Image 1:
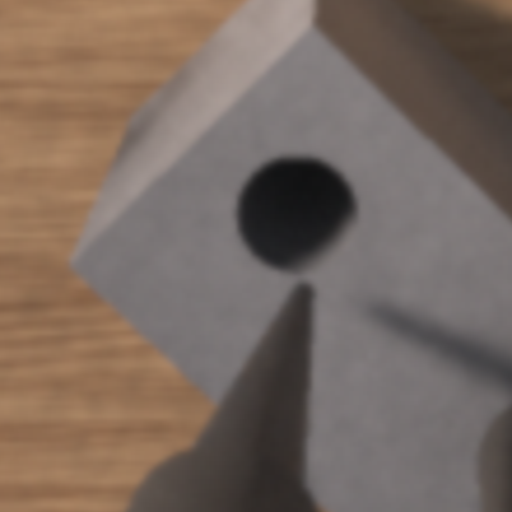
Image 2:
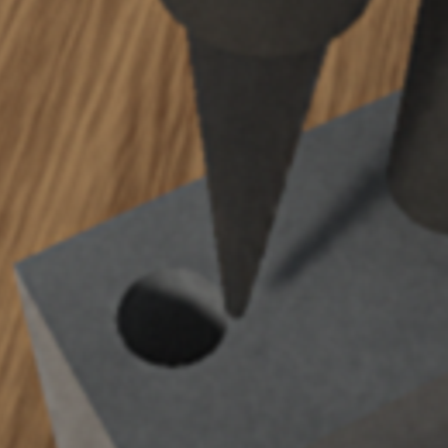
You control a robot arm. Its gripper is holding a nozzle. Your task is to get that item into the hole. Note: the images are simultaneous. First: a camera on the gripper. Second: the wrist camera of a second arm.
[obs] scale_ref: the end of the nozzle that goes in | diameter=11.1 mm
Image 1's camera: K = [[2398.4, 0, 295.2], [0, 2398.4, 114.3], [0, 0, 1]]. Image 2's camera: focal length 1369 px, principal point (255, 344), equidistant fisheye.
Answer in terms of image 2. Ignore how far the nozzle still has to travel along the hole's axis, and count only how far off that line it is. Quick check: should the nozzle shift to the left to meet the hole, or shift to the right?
It should shift to the left.
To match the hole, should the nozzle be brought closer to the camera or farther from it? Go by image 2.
Farther
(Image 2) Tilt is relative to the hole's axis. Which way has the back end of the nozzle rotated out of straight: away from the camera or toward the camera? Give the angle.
Toward the camera, 5.1°
